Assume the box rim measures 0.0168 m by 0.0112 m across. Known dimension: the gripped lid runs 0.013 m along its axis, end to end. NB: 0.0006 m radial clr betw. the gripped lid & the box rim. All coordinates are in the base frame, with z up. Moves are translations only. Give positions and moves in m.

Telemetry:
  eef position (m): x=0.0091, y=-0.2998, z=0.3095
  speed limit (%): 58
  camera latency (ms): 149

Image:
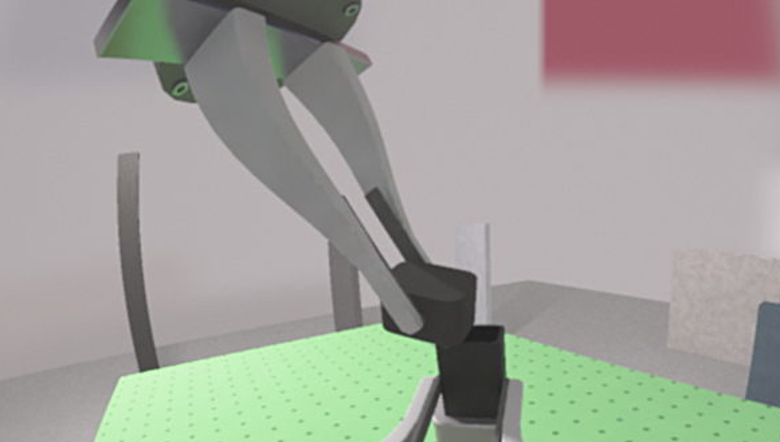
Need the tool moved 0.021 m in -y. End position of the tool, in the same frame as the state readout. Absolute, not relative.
x=0.0091, y=-0.3208, z=0.3095
